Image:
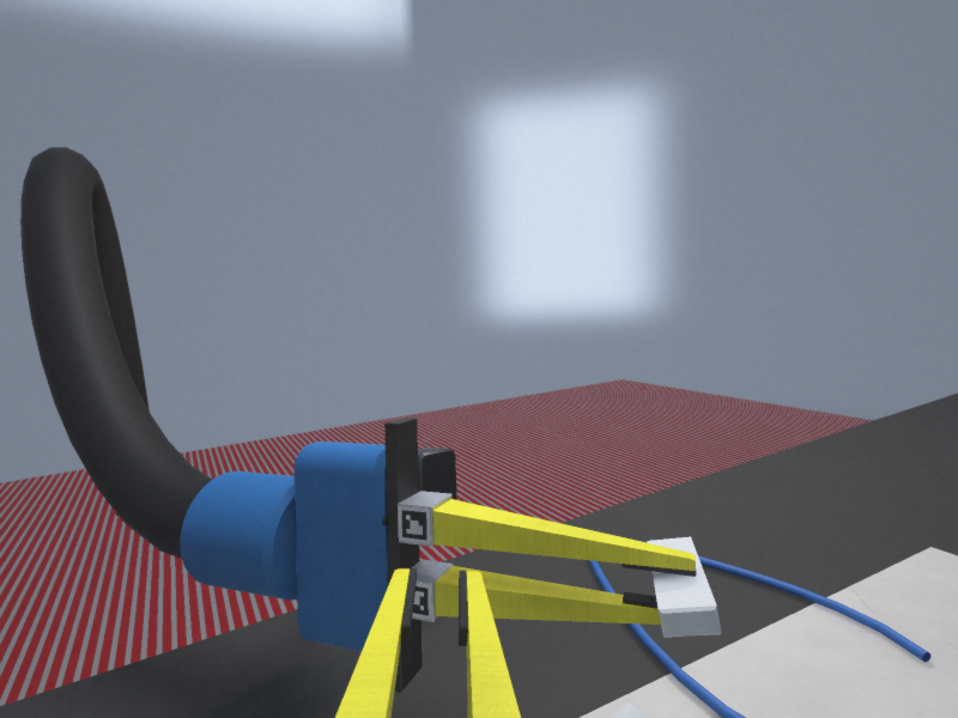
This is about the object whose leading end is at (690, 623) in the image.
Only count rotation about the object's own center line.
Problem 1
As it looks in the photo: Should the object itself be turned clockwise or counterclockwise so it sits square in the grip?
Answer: Clockwise
